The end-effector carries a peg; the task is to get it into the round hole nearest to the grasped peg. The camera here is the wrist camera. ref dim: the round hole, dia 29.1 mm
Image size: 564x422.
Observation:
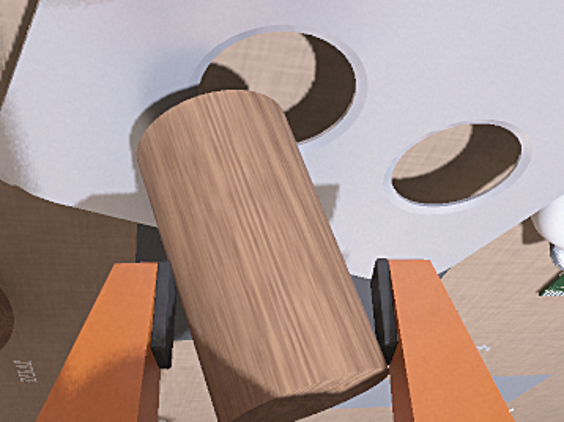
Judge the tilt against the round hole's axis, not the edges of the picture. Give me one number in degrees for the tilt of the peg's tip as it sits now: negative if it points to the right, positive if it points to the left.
+13°
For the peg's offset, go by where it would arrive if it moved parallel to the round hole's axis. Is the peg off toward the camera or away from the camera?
away from the camera
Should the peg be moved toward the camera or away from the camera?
toward the camera
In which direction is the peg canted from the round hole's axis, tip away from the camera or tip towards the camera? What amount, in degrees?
towards, 7°
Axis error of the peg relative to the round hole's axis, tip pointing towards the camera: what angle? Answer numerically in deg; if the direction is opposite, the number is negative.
7
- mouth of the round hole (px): [278, 100]
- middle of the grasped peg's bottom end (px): [213, 143]
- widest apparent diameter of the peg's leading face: 154 px
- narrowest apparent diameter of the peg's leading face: 88 px
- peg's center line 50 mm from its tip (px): [302, 393]
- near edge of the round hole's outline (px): [275, 35]
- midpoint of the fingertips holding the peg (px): [274, 271]
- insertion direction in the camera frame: [-0.12, -0.88, 0.45]
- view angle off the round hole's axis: 46°
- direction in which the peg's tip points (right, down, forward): [-0.34, -0.89, 0.31]
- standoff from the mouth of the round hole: 4 mm
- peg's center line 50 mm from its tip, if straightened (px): [232, 398]
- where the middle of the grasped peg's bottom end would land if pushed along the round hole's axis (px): [212, 127]
